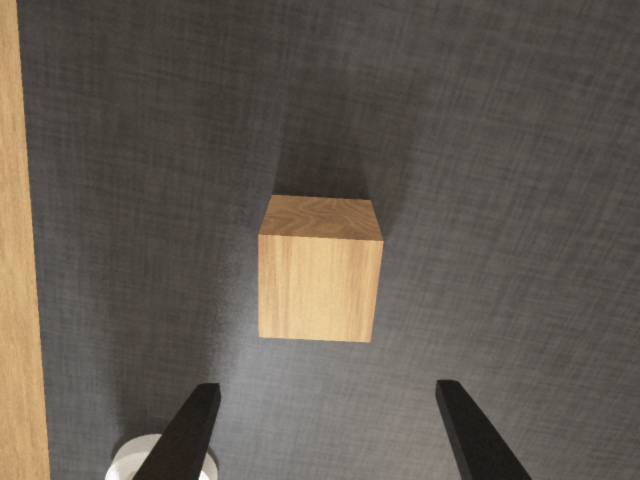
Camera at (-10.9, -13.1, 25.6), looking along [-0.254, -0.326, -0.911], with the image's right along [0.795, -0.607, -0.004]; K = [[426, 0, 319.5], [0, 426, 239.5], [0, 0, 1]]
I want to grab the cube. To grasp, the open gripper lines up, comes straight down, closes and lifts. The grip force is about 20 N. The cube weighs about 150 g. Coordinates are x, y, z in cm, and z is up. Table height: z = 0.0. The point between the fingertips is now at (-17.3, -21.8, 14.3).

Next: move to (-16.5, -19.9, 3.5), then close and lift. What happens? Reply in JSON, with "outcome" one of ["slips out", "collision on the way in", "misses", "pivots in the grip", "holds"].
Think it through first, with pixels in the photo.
Open fingertips: (250, 221) and (384, 218)
Their height above the table: 3.5 cm
Way in: clear.
The fingers overlap it by 2.7 cm from their tips.
Width at the pads: 6.2 cm
Once gripped, the pads press on it head-on.
Weight: about 150 g
Center of mass: (318, 264), 3.0 cm horizontally from the middle of where it's gripped
The pads can hold that.
Answer: {"outcome": "holds"}

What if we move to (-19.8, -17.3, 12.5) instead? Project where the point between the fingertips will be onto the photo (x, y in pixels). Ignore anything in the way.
(199, 309)

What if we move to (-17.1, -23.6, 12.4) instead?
(358, 378)
